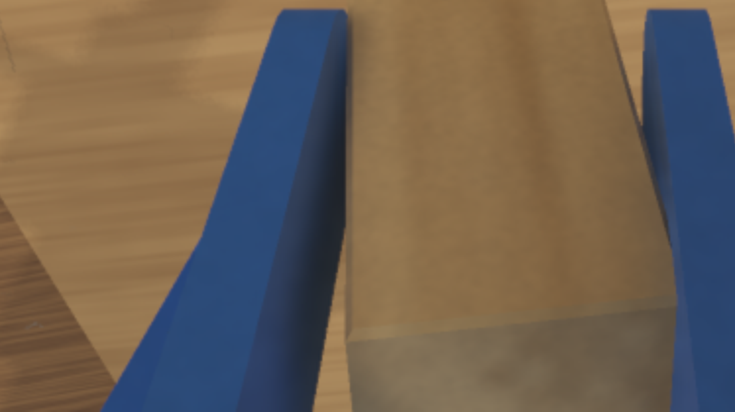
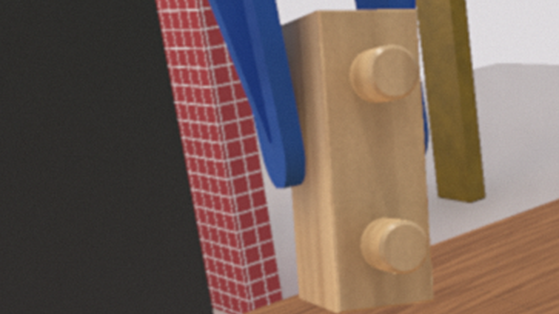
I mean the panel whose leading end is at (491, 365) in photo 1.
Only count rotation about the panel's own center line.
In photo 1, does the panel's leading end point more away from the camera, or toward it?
away
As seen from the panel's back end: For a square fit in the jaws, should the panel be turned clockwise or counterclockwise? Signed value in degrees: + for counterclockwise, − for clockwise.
-7
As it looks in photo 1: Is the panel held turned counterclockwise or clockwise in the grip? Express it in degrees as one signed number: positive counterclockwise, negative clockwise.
7
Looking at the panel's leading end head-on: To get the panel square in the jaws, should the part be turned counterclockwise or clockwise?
counterclockwise
